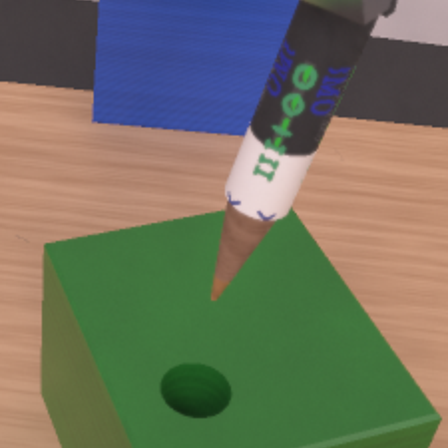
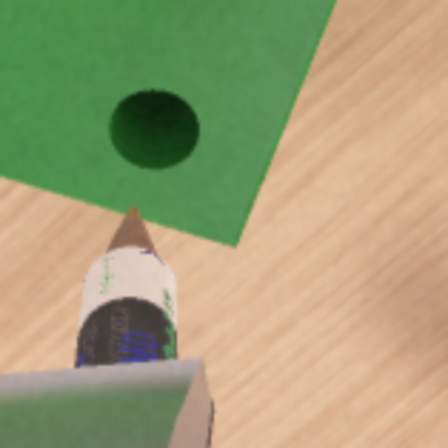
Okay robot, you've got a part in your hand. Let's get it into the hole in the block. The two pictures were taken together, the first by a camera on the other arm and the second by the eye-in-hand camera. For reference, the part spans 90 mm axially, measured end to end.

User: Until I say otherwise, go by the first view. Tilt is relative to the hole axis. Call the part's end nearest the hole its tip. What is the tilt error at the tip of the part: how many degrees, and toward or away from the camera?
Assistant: 2.4° toward the camera

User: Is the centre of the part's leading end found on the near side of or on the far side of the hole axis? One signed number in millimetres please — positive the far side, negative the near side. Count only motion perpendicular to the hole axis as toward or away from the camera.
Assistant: 1

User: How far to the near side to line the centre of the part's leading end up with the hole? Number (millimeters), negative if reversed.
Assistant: 1

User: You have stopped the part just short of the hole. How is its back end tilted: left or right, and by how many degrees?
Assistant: Right, 9.4°

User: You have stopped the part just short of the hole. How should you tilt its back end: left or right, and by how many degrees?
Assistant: Left, 9.4°
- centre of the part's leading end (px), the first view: (213,298)
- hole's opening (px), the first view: (195,389)
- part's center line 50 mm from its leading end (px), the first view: (318,55)
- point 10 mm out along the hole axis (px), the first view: (202,354)
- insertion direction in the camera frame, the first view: [-0.03, 0.72, 0.70]
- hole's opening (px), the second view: (154,129)
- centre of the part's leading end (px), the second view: (133,209)
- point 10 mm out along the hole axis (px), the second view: (147,163)
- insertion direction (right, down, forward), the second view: [-0.05, -0.33, 0.94]
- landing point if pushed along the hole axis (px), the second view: (151,125)
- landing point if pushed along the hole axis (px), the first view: (197,386)

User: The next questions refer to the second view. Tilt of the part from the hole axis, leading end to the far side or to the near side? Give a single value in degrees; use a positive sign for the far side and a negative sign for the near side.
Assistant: 8.9

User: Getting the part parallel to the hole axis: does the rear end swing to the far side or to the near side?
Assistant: far side
